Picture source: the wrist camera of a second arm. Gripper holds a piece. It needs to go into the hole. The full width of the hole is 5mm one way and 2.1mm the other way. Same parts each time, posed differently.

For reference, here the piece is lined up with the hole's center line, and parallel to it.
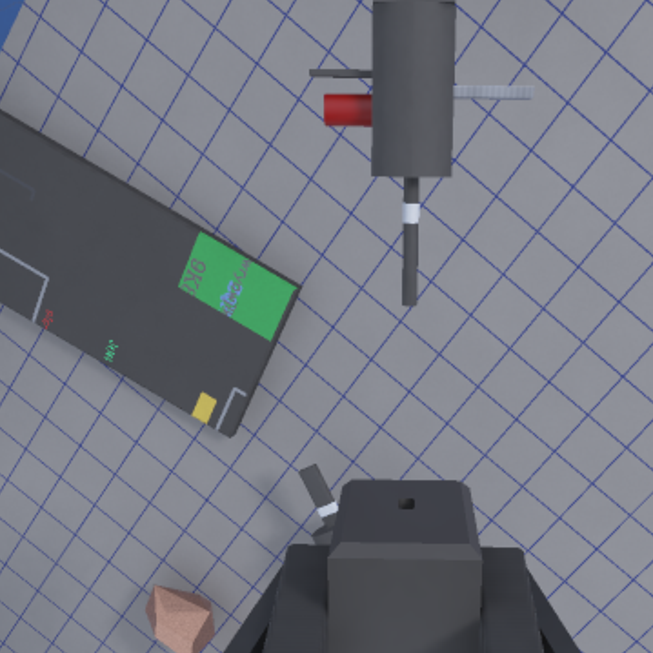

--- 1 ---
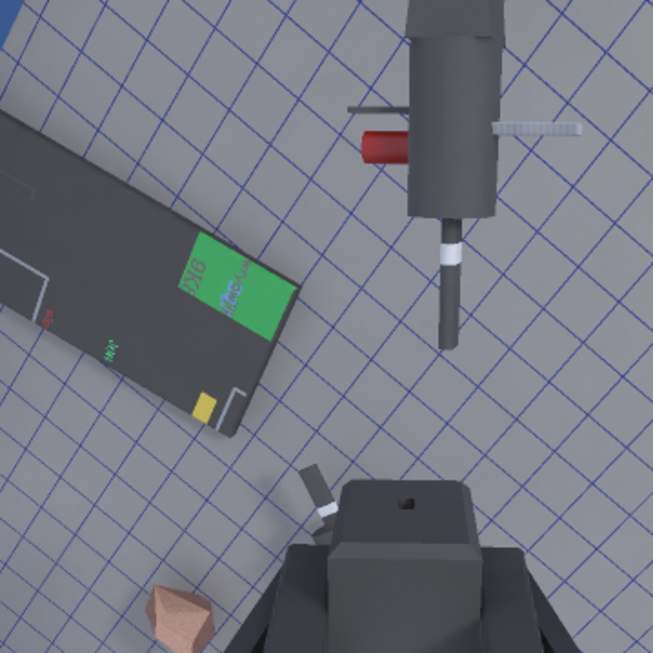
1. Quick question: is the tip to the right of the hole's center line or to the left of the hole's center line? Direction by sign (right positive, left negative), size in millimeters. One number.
5
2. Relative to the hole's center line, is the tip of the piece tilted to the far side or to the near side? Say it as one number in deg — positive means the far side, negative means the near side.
0
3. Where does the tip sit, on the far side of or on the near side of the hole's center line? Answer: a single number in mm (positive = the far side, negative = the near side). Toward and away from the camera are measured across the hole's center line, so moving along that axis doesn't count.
-7
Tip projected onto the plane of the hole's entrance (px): (443, 521)

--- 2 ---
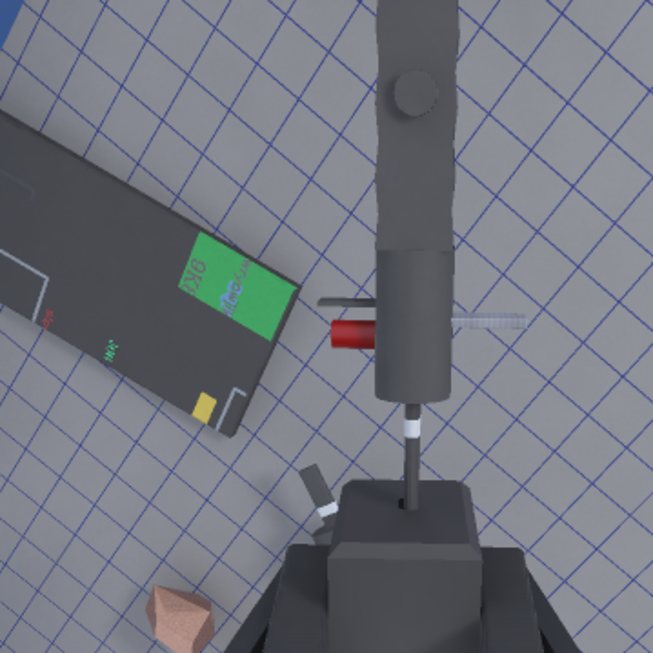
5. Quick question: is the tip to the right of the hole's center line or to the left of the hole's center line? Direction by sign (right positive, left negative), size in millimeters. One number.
1
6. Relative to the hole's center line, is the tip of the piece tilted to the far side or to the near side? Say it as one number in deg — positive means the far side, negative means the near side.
0
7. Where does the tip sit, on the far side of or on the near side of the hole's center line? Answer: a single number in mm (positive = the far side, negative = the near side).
-1
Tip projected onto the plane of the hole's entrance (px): (411, 506)

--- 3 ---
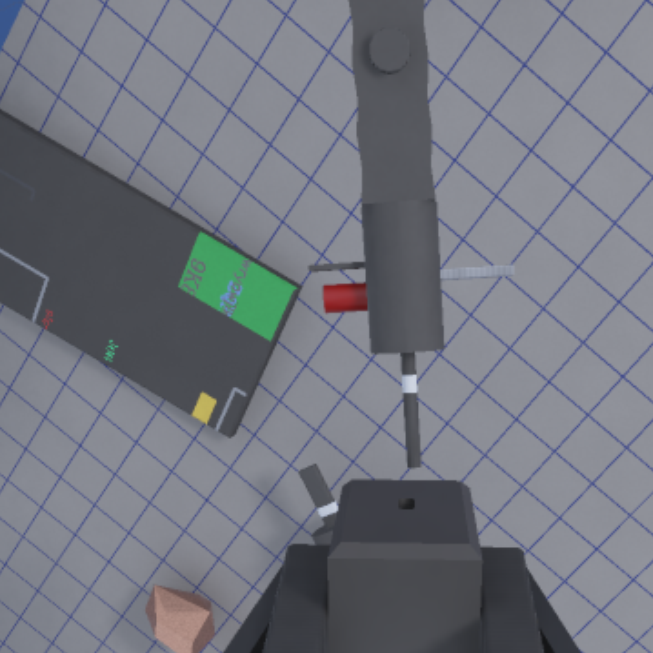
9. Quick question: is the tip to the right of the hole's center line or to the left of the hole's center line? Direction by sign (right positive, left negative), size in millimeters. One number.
1
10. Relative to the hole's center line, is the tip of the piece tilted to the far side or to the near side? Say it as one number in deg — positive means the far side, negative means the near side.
-8
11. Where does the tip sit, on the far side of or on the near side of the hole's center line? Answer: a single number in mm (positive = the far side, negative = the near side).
1
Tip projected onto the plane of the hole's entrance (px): (413, 500)
